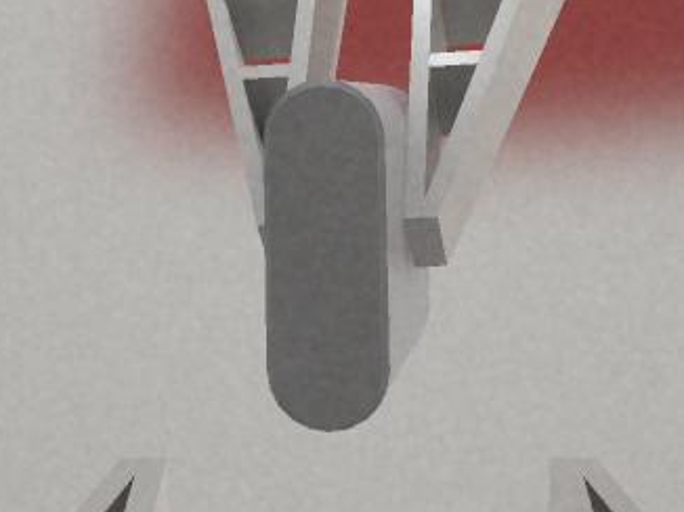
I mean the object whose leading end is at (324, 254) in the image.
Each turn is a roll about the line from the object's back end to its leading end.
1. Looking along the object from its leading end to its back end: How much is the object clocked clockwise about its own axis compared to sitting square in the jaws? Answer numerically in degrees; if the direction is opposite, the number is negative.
2.5
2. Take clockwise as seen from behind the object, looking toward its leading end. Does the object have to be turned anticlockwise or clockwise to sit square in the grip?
clockwise
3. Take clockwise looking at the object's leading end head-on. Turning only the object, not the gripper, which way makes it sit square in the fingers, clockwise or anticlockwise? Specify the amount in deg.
2.5° anticlockwise
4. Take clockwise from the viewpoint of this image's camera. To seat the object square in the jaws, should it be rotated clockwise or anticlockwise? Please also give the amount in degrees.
2.5° anticlockwise
